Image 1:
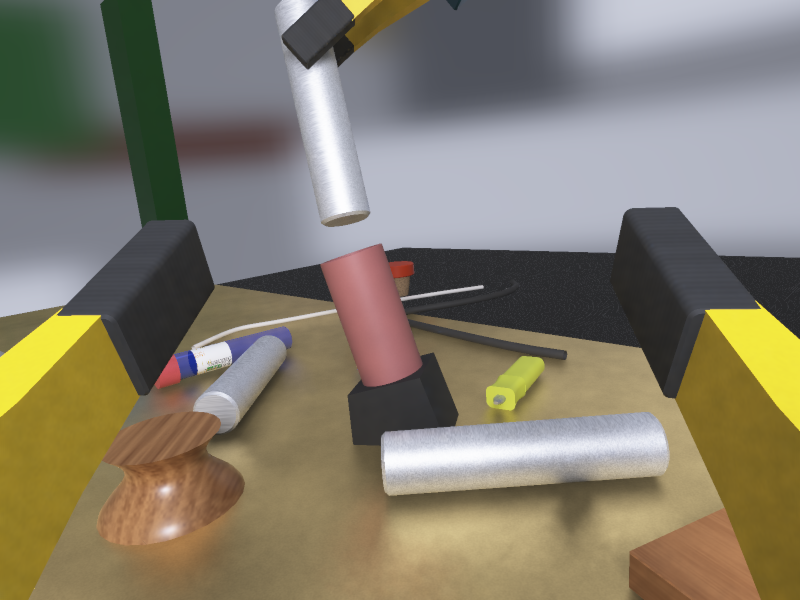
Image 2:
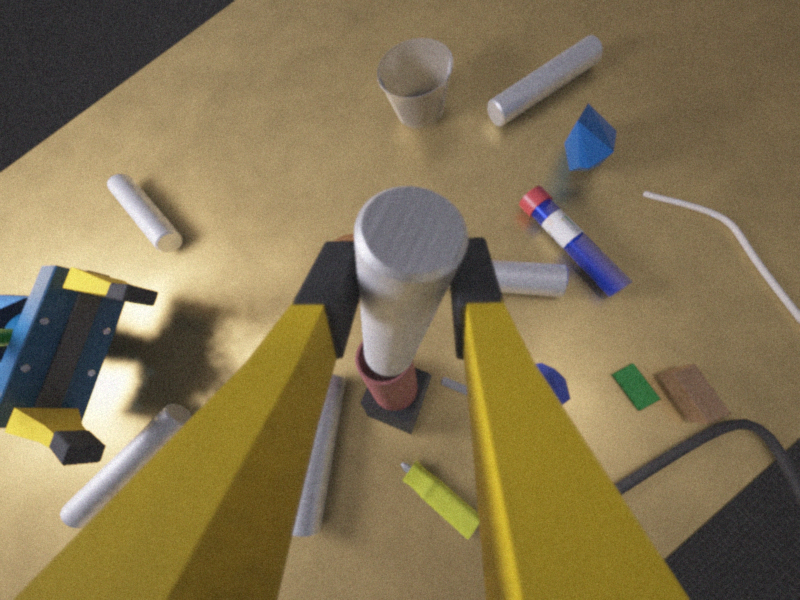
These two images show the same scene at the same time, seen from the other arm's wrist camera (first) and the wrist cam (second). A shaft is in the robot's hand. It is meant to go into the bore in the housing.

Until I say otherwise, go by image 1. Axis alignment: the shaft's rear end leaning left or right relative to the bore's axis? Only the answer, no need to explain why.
Right
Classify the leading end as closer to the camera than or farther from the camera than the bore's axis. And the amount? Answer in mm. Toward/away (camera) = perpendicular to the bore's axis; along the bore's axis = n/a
Farther, 5.5 mm
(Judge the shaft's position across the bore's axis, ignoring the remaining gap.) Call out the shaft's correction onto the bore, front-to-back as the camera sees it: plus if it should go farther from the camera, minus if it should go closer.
-5.5 mm
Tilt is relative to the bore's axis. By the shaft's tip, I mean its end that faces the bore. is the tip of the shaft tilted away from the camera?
no
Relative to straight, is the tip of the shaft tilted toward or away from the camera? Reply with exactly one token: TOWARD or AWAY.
TOWARD
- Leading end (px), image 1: (346, 220)
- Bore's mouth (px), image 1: (350, 253)
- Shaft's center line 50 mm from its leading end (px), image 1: (325, 126)
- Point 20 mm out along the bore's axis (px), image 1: (337, 215)
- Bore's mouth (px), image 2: (383, 356)
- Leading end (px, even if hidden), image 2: (389, 351)
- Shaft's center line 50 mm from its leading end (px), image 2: (395, 320)
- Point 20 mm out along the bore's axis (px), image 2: (378, 343)
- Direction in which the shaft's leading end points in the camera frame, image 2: [-0.08, 0.39, 0.92]
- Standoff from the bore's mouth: 16.4 mm
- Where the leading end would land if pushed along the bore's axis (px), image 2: (392, 362)
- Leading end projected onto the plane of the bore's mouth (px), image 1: (357, 251)
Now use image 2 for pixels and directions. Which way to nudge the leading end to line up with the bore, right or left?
Left
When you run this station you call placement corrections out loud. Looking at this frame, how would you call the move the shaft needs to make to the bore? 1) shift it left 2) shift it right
1
